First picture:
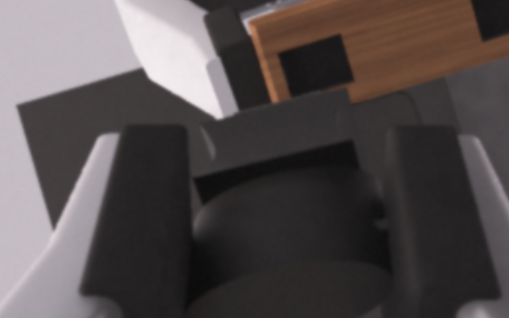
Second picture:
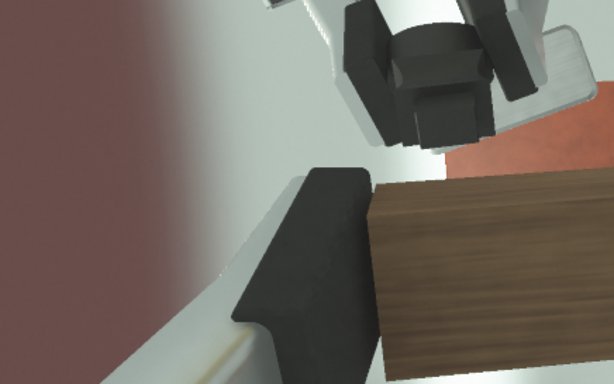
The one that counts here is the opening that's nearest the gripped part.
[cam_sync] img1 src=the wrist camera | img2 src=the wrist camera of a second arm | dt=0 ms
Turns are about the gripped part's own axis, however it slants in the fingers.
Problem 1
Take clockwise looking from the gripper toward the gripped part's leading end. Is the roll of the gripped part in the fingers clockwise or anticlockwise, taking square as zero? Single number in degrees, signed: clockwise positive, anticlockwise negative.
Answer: -16
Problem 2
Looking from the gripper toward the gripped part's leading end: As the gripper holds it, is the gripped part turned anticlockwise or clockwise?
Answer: anticlockwise
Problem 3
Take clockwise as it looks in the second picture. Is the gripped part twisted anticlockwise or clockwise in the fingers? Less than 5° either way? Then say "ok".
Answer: clockwise
